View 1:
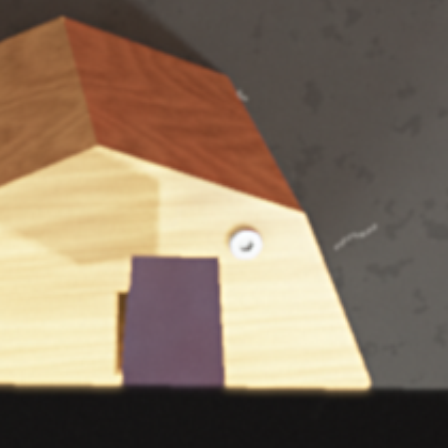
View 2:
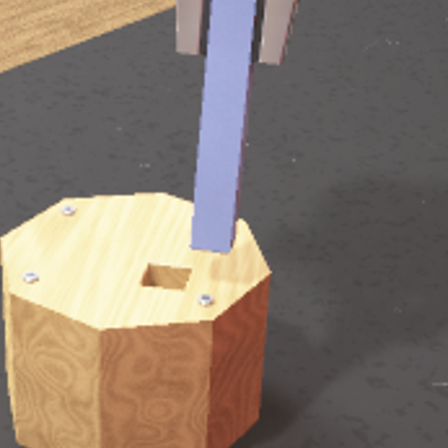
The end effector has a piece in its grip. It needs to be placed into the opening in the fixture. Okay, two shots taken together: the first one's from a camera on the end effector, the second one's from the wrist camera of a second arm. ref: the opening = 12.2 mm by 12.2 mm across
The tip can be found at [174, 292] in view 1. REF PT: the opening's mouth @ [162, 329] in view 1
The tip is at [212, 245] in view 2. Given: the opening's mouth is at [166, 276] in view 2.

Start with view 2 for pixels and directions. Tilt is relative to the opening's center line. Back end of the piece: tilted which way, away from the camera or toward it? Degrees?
Away from the camera, 10°

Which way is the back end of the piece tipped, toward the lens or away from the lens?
Away from the lens

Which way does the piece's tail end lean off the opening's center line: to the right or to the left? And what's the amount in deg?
right, 3 deg

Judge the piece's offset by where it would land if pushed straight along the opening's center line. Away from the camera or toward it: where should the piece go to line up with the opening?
Away from it

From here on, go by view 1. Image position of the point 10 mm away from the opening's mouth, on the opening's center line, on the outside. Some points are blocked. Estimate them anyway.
[175, 372]

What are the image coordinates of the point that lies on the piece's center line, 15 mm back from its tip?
[173, 359]

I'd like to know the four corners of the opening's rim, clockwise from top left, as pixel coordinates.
[117, 293], [209, 286], [206, 365], [116, 372]

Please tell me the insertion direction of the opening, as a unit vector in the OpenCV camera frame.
[-0.21, -0.37, 0.91]

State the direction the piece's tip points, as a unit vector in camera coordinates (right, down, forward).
[-0.03, -0.35, 0.93]

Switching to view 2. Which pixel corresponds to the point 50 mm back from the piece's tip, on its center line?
[231, 56]

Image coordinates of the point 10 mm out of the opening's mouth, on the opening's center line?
[167, 243]

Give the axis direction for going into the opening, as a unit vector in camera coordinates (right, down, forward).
[-0.03, 0.84, 0.55]

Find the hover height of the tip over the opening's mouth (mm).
10.7 mm

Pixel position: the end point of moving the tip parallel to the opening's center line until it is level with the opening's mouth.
[210, 280]

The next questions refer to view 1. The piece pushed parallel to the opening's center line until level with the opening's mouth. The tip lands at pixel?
[160, 249]

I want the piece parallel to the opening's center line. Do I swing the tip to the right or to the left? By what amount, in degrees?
left, 9 deg

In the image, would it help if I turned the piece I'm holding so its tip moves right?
No

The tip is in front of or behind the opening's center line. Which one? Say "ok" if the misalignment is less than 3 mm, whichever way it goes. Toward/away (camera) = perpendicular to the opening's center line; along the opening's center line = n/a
in front
